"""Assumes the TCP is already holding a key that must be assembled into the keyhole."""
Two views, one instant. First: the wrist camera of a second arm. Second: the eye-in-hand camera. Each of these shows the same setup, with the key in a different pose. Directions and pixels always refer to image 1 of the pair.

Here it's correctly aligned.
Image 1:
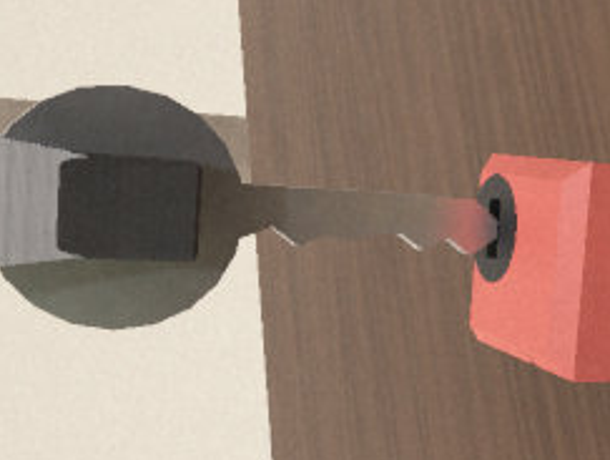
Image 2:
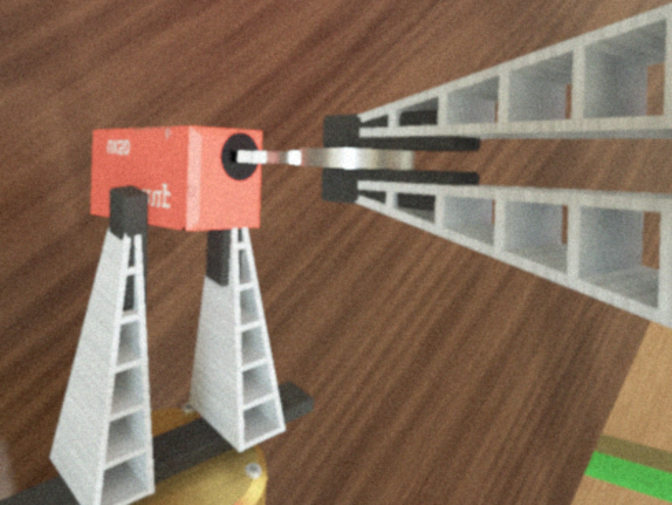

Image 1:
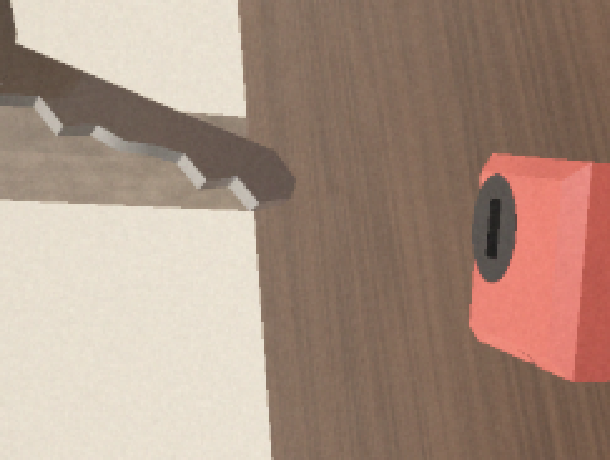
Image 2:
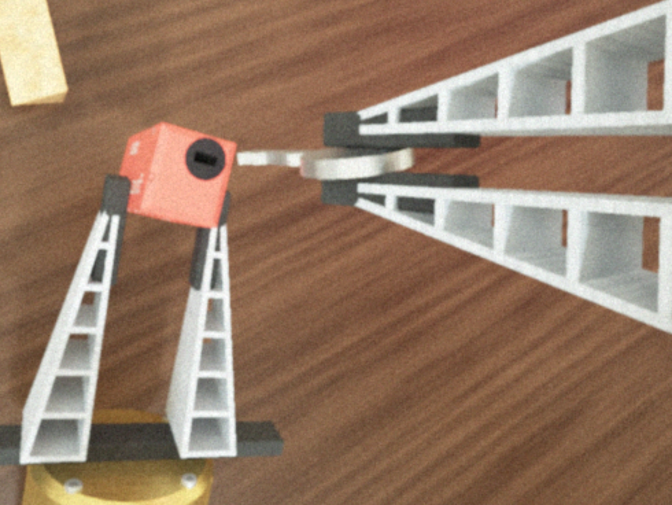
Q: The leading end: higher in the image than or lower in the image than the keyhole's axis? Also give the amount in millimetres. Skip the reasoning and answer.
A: higher, 2.5 mm
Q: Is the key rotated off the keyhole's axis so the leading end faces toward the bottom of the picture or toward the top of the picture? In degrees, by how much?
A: down, 18°
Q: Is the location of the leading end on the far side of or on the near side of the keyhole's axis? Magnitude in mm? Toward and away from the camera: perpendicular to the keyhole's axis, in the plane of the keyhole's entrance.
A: near side, 0.2 mm
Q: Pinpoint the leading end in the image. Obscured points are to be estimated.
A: (289, 192)
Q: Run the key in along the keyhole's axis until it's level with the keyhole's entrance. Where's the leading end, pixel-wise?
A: (495, 206)
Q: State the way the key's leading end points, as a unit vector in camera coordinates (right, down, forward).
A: [0.81, 0.34, 0.48]

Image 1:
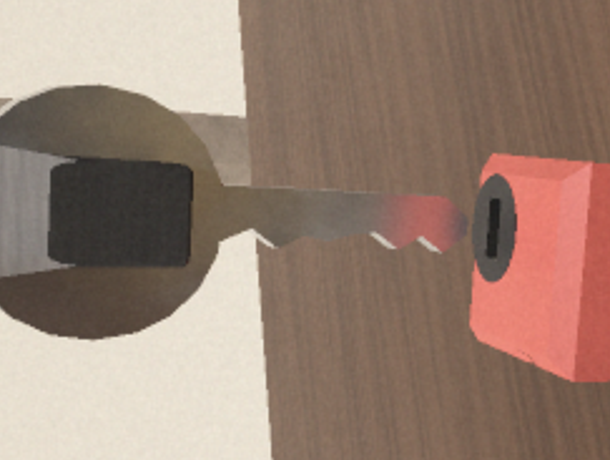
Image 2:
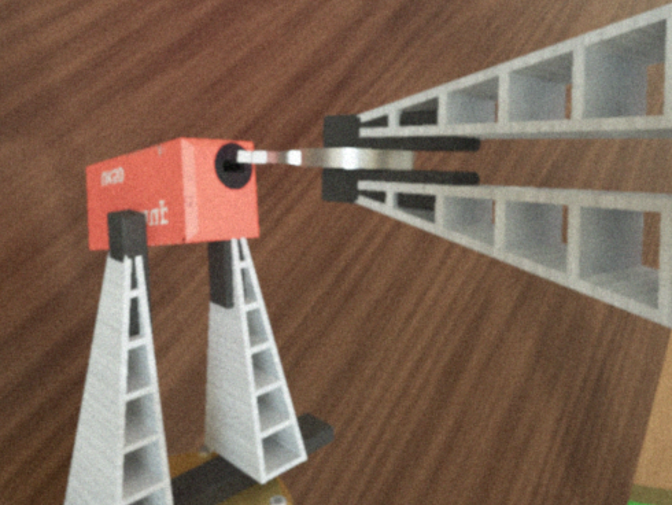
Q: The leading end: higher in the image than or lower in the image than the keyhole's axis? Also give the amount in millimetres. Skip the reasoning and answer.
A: higher, 0.1 mm
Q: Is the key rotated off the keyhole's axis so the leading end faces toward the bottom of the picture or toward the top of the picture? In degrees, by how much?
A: up, 1°
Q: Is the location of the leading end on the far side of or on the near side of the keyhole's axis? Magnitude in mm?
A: far side, 2.0 mm
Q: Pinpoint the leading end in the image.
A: (461, 225)
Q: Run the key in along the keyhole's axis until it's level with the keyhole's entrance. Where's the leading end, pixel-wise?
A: (486, 226)
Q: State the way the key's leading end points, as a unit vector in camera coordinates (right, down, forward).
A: [0.78, 0.00, 0.62]

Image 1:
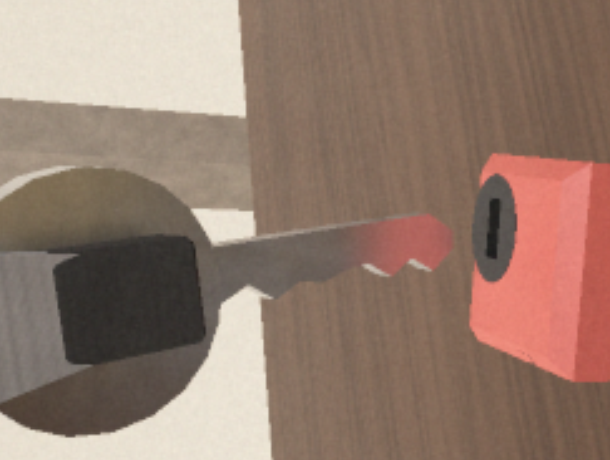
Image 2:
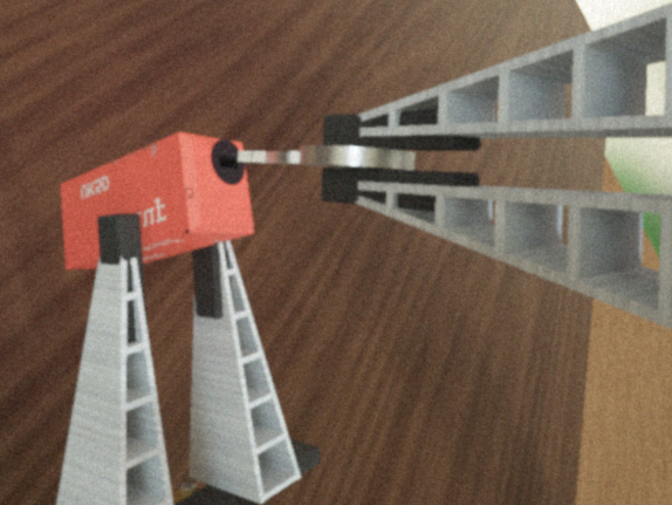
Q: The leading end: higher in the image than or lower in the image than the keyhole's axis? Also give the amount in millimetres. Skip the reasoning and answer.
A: lower, 1.4 mm
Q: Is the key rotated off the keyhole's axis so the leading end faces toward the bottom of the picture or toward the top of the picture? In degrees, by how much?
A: up, 10°
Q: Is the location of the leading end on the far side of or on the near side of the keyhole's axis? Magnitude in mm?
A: near side, 0.2 mm
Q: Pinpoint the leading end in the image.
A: (445, 238)
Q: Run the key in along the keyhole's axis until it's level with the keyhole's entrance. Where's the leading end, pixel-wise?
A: (493, 240)
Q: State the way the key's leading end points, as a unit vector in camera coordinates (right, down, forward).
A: [0.69, -0.16, 0.70]
